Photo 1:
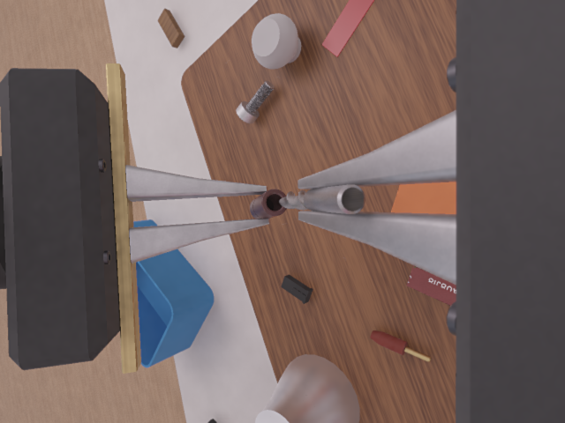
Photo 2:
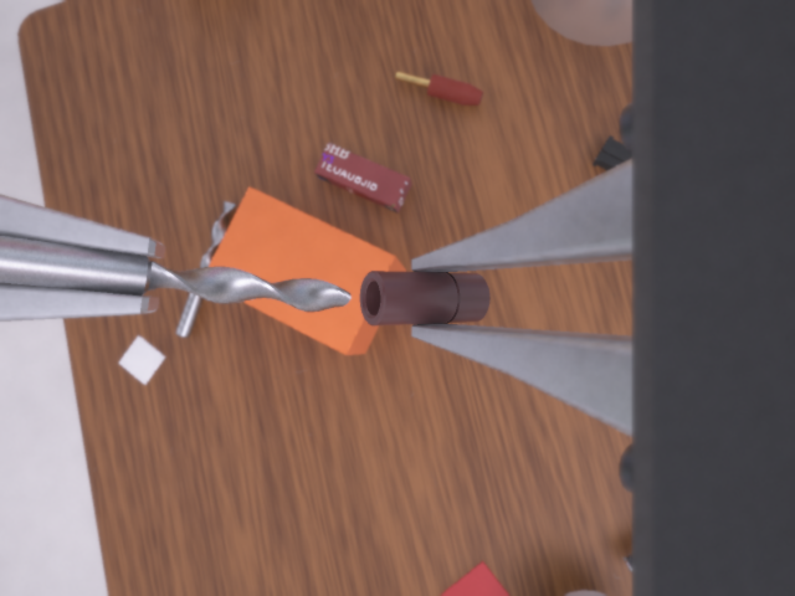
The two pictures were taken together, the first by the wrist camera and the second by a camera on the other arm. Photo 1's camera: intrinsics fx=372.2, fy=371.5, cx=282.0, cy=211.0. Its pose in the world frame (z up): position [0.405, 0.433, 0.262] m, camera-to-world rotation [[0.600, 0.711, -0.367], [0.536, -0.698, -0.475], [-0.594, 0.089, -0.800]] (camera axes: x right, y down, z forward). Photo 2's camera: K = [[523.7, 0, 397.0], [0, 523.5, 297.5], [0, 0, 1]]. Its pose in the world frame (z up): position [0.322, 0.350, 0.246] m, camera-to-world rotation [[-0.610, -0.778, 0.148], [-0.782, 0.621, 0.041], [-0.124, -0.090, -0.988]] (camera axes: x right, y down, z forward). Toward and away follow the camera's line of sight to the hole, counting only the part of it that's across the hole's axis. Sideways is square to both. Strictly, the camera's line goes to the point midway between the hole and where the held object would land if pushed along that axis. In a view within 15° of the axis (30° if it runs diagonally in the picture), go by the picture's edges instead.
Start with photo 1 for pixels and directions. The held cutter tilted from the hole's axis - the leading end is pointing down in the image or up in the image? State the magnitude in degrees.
up, 5 degrees
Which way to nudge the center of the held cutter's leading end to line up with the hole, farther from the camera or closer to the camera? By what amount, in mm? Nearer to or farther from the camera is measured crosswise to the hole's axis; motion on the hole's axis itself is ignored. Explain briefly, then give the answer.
Photo 1: leading end at (287, 200), hole at (275, 202)
Photo 2: leading end at (343, 299), hole at (371, 298)
Let g be the gap along the axis, d the offset away from photo 1's camera, and s the offset downward in photo 1
s ≈ 1.2 mm
In photo 1 it looks 4.9 mm out along the axis: 0.27 g + 0.96 d - 0.01 s = 4.9
In photo 2 it looks 6.0 mm out along the axis: 0.89 g + 0.43 d + 0.15 s = 6.0
Solving: g = 4.7 mm, d = 3.8 mm
Answer: closer, 3.8 mm
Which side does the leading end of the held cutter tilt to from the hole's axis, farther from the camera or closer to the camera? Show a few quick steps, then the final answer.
If it were straight, the held cutter would be seen about 18° from end-on
It's seen about 13° from end-on
Its back end leans 18 - 13 = 5° closer to the camera, so its leading end points farther from the camera
Answer: farther
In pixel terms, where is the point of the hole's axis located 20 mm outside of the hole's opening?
(288, 196)
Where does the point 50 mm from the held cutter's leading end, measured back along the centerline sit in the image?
(325, 199)
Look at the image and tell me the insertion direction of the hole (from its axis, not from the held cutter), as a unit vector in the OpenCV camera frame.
[-0.27, 0.09, 0.96]
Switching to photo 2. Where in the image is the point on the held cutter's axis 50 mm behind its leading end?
(68, 267)
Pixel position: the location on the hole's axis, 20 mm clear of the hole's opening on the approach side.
(278, 299)
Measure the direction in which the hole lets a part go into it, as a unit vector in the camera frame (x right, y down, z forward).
[0.87, -0.01, 0.50]
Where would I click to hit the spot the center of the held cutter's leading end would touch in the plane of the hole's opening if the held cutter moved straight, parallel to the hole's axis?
(362, 299)
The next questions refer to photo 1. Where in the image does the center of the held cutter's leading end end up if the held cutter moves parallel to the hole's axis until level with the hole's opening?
(283, 201)
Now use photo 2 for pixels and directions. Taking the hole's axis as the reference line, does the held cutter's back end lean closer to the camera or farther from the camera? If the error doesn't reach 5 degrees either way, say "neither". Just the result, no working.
neither
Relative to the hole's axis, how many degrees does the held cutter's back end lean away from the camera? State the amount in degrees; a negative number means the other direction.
-4
